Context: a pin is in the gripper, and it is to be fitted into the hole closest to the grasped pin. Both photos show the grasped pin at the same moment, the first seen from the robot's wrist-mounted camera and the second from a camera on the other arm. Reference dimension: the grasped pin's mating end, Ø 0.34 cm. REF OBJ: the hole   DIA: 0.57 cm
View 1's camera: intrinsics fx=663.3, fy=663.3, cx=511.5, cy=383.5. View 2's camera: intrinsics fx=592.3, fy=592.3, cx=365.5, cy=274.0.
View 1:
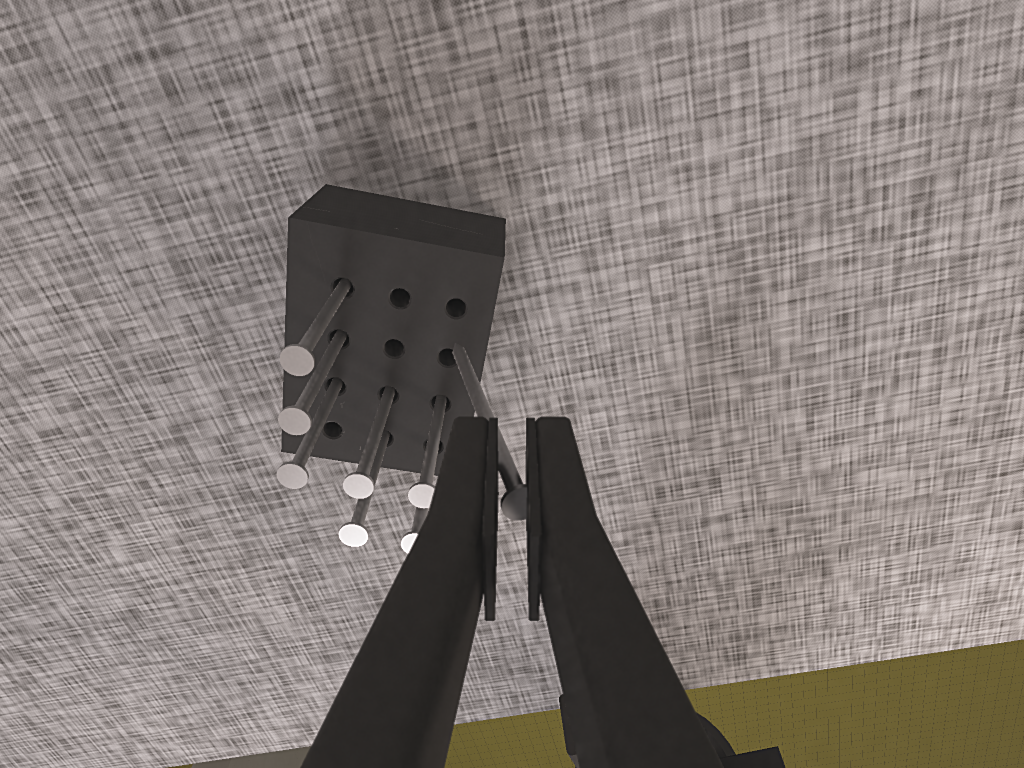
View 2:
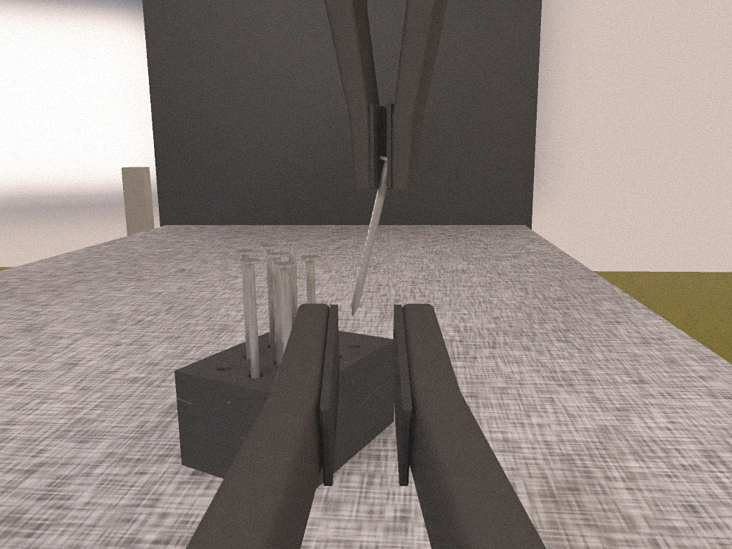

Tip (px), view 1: (455,343)
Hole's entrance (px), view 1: (455,308)
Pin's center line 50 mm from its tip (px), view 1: (498,447)
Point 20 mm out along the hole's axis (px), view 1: (450,338)
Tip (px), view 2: (352,316)
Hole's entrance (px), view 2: (354,346)
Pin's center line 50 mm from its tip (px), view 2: (379,202)
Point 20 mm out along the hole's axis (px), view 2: (353,302)
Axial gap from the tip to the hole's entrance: 15 mm
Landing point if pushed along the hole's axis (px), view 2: (353,349)
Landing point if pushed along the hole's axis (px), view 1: (459,321)

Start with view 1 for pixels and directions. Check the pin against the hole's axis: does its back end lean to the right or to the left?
Right

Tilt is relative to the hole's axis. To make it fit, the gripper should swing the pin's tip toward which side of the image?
Right

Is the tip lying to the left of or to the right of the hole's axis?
Right

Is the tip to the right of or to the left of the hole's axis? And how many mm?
Right, 2 mm

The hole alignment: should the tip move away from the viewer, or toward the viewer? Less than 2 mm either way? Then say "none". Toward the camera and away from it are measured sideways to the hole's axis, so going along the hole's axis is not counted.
Toward

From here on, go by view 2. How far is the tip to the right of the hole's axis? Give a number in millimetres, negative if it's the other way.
-1
